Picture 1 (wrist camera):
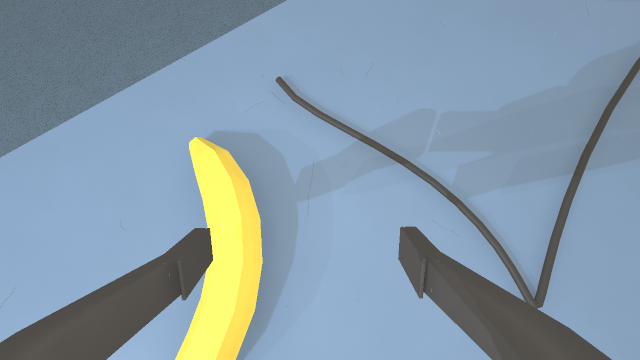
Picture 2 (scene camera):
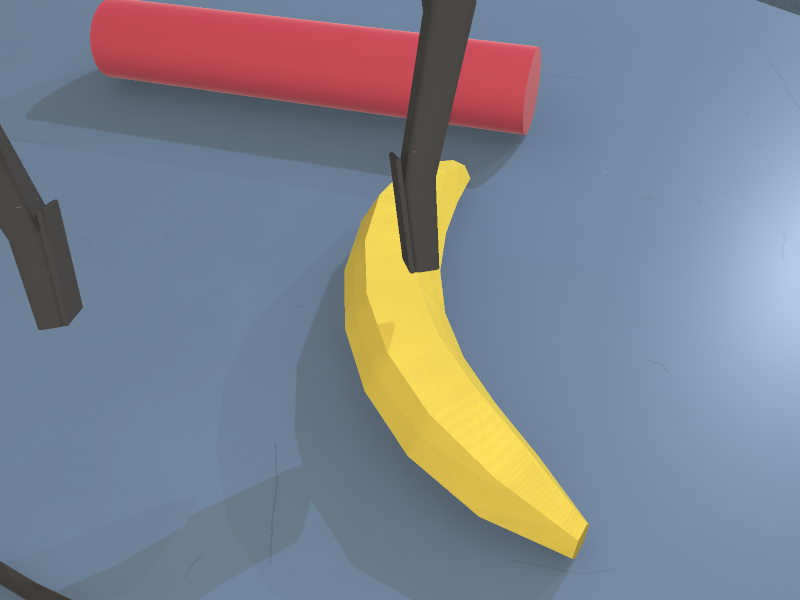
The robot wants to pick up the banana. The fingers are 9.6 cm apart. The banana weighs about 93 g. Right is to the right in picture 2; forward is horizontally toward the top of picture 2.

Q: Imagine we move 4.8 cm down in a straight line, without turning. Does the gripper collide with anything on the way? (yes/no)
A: yes
